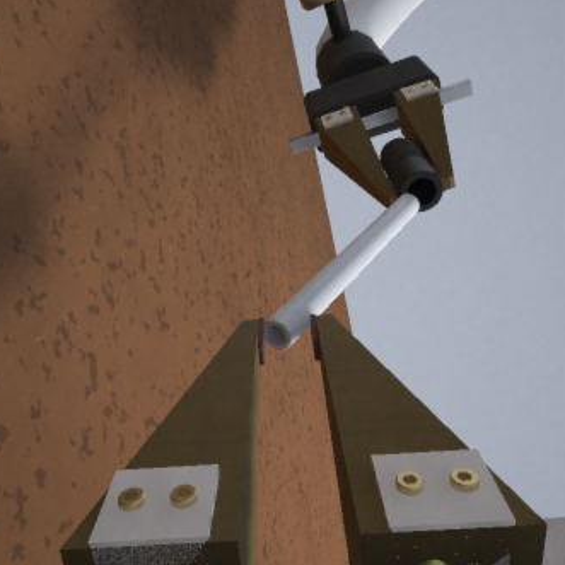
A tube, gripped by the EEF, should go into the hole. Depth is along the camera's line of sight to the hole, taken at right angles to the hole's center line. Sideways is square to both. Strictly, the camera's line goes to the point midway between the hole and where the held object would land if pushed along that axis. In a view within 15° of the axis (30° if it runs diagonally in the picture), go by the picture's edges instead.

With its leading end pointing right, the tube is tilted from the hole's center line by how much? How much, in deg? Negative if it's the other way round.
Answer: 25
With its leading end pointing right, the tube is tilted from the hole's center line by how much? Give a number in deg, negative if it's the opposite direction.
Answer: 25
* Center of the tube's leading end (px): (407, 204)
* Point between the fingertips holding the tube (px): (287, 325)
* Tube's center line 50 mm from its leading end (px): (364, 248)
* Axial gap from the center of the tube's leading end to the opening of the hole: 6.4 mm
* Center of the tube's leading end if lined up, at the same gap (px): (425, 197)
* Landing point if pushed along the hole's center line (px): (404, 199)
